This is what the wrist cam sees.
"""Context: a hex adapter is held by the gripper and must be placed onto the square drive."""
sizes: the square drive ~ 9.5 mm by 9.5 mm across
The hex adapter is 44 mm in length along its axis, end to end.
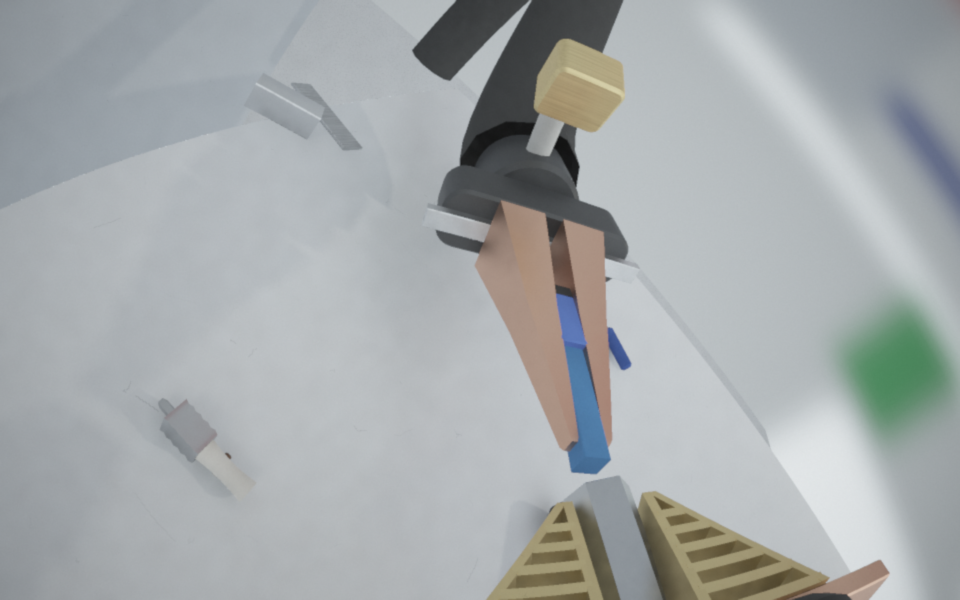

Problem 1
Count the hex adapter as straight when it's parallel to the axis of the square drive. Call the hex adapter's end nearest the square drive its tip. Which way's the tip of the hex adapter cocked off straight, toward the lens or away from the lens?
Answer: Toward

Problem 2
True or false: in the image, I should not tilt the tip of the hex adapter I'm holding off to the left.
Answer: True

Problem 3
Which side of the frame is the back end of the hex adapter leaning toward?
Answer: Right

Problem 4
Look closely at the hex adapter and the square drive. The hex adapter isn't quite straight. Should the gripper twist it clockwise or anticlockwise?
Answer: clockwise

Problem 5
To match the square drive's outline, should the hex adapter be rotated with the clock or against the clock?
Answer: with
